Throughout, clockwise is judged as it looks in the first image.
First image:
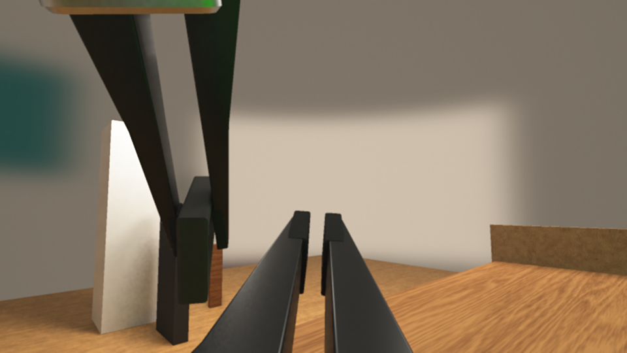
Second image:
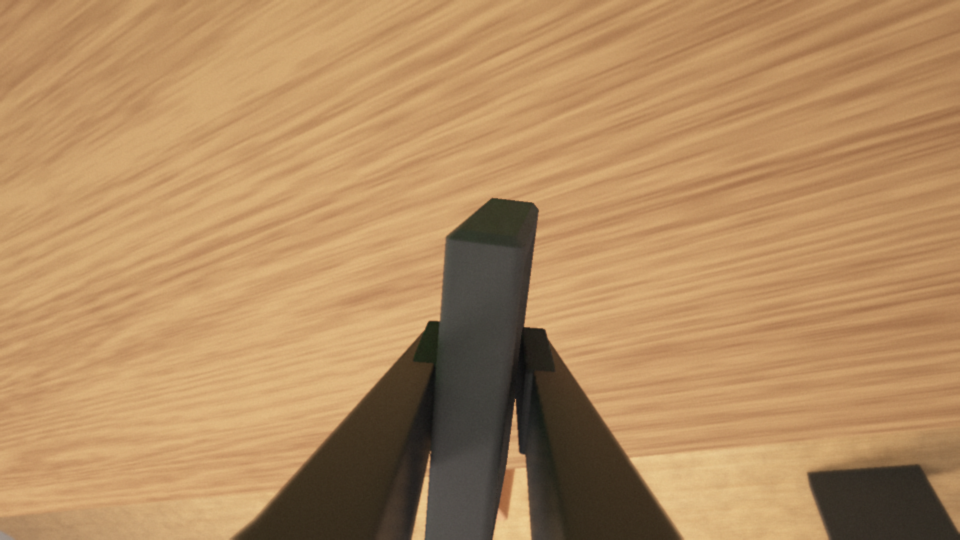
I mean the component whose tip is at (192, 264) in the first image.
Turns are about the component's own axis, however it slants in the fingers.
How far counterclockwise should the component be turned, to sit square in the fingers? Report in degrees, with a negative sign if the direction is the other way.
8
